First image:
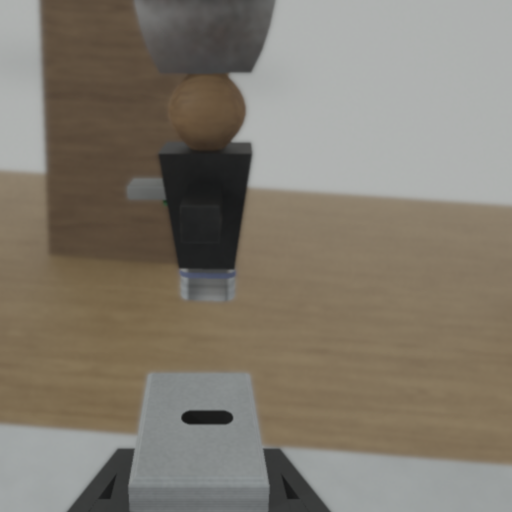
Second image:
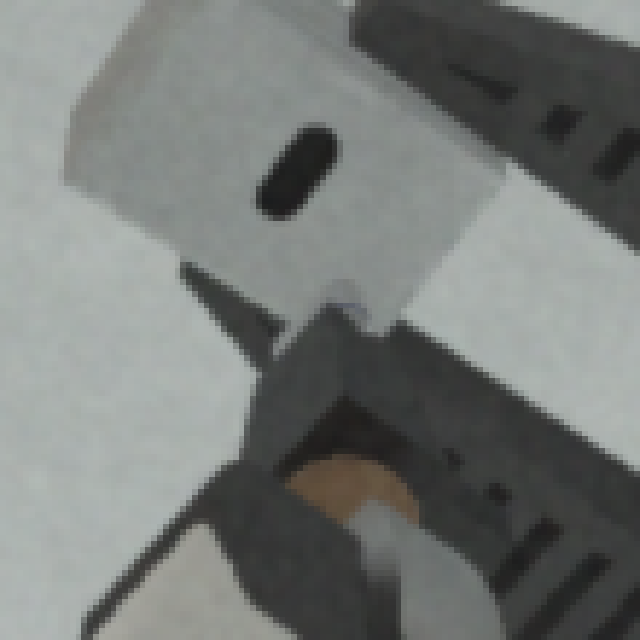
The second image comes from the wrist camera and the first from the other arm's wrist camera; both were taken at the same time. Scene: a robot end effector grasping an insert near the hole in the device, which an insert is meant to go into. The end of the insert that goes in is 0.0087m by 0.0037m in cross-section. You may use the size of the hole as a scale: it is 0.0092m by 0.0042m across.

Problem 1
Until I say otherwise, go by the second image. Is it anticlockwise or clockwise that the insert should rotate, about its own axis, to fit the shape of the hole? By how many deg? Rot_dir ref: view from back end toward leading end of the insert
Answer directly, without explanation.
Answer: anticlockwise, 4°

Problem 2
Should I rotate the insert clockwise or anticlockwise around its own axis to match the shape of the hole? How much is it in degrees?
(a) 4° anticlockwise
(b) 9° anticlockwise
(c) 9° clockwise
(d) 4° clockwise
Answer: a

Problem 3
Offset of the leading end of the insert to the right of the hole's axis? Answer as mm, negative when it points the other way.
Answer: 1.3

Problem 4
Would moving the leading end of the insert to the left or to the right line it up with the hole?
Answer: left

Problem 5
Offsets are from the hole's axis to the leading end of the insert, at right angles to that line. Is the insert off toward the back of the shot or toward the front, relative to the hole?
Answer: Toward the back

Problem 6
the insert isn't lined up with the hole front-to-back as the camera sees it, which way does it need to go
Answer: forward, toward the camera

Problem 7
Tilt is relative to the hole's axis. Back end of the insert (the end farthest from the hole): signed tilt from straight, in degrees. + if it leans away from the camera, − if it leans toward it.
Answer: 2°

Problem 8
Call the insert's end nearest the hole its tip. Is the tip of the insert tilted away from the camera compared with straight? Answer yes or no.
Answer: no

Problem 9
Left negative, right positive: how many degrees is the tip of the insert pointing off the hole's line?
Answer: -2°

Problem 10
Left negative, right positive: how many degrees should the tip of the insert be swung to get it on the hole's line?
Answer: 2°
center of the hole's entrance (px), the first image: [207, 417]
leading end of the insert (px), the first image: [207, 295]
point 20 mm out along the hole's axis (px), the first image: [207, 314]
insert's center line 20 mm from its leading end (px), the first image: [207, 169]
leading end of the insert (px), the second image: [320, 323]
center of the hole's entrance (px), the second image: [297, 173]
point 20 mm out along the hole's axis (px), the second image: [301, 285]
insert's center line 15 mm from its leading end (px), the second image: [330, 430]
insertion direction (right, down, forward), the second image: [-0.01, -0.61, 0.80]
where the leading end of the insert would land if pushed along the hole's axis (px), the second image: [314, 185]
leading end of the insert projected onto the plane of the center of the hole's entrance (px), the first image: [207, 423]
